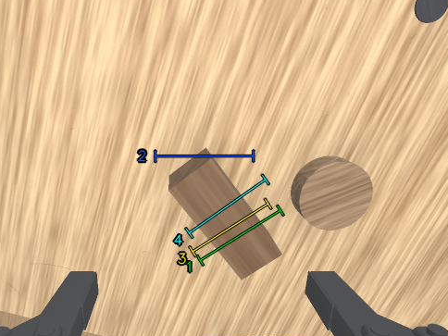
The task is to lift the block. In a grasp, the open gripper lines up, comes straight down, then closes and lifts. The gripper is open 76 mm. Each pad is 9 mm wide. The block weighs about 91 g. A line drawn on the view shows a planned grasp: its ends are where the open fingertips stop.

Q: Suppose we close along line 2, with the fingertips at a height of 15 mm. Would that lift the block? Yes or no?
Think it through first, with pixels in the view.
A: Open fingertips: (155, 156) and (253, 155)
Way in: clear.
The fingers overlap it by 27 mm from their tips.
They meet a corner or a slope.
That's too steep for friction to hold.
Answer: No
